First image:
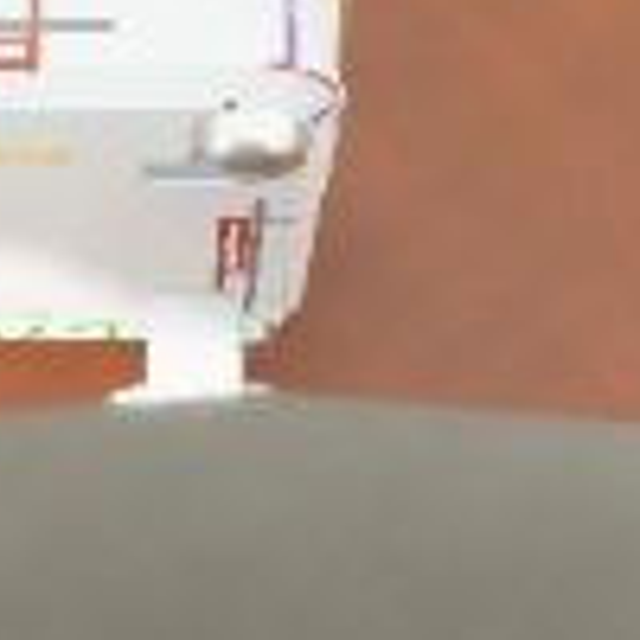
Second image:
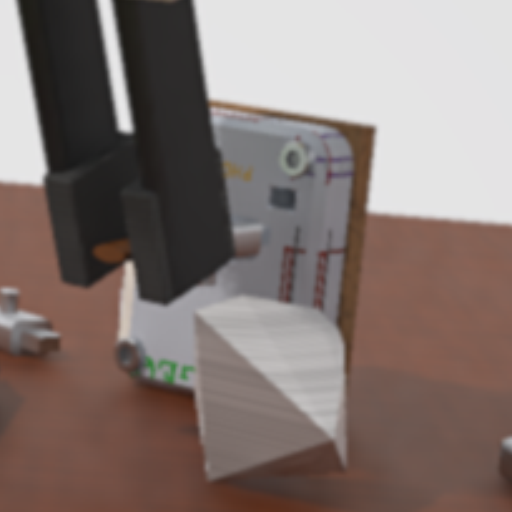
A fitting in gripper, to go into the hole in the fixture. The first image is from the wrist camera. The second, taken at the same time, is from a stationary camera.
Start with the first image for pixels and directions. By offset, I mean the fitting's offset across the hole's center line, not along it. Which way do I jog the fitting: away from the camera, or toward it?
toward
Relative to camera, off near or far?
Far
